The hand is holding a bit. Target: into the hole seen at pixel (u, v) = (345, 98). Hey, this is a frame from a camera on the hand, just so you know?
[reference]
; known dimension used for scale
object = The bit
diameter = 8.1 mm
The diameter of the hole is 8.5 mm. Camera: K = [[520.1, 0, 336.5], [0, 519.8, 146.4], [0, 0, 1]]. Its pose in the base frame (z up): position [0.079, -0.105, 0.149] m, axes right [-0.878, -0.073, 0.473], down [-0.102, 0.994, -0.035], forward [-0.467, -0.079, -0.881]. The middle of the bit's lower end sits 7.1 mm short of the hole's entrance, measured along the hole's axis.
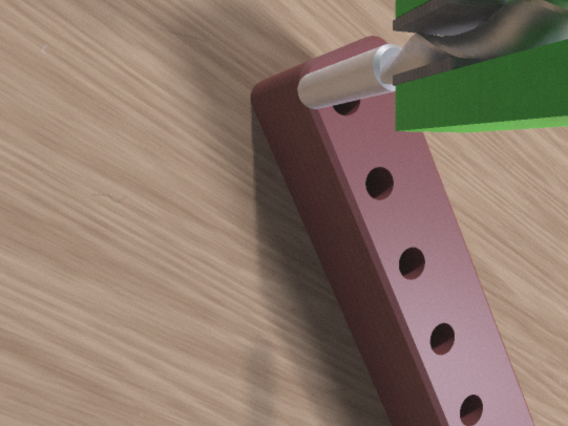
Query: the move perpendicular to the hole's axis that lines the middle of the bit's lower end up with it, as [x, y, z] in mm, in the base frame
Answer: [-12.3, -1.0, 0.0]
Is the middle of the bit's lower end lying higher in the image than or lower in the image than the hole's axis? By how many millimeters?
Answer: 3.6 mm higher
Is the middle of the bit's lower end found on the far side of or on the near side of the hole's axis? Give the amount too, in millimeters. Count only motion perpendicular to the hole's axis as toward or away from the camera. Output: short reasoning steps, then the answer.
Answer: Leading end at (312, 91), hole at (345, 98)
Gap along the axis ≈ 7.1 mm
Pushed straight in, it lands at (299, 95)
Its miss has a component of 43.3 px to the near side
Scale that way ≈ 3.66 px/mm
Offset = 43.3 / 3.66 = 11.8 mm
=> 11.8 mm to the near side
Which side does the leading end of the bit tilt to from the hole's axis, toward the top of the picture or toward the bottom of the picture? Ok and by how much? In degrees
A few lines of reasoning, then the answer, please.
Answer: Leading end at (312, 91)
50 mm back along its center line: (465, 45)
If it were straight, that would be at (467, 45)
The difference has a component of 0.2 px toward the top of the picture
At about 7.21 px/mm, that's 0.2 / 7.21 = 0.0 mm
Its back end leans asin(0.0 / 50) = 0° that way
=> 0 degrees
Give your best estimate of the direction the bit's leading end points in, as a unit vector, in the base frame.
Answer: [0.00, 0.00, -1.00]
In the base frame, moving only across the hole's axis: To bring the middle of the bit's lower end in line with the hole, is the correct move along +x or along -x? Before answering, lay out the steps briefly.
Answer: Move toward the bottom of the picture ≈ 3.6 mm, along [-0.37, 0.93, 0.00]
Move to the far side ≈ 11.8 mm, along [-0.93, -0.37, 0.00]
x: 3.6 × -0.37 + 11.8 × -0.93 = -12.3 mm
=> -x
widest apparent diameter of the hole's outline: 35 px
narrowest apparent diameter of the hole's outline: 30 px
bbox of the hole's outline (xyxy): [330, 81, 360, 115]
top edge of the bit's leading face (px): (309, 77)
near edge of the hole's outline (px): (331, 102)
